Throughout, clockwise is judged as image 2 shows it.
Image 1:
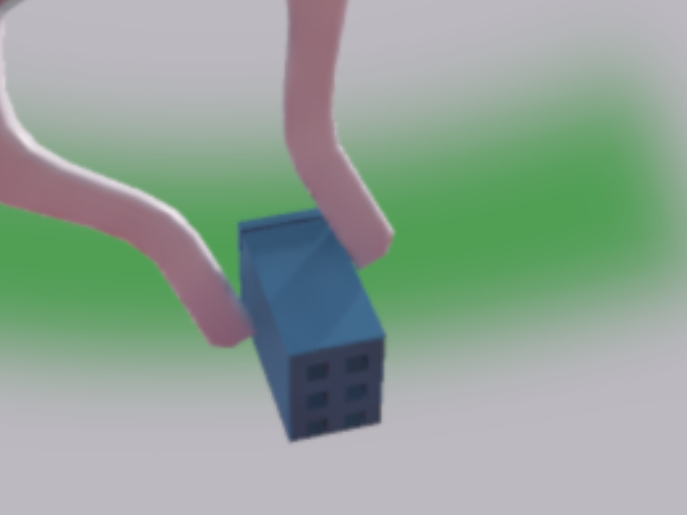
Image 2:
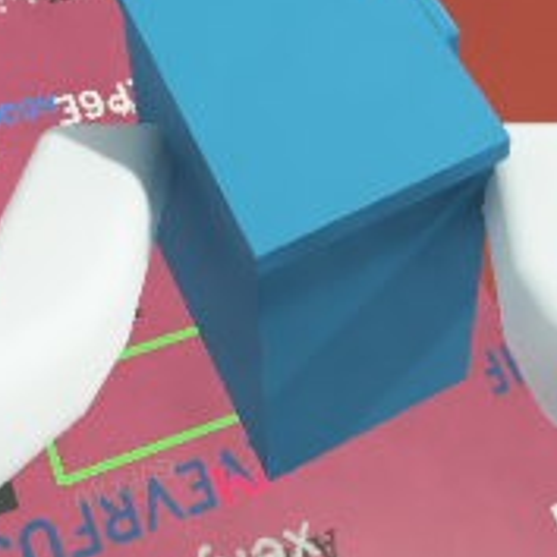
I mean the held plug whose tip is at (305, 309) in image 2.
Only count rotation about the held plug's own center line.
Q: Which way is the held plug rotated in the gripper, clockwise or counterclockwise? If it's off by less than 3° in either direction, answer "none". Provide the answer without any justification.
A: counterclockwise
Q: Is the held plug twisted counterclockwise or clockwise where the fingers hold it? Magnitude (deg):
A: counterclockwise, 28°
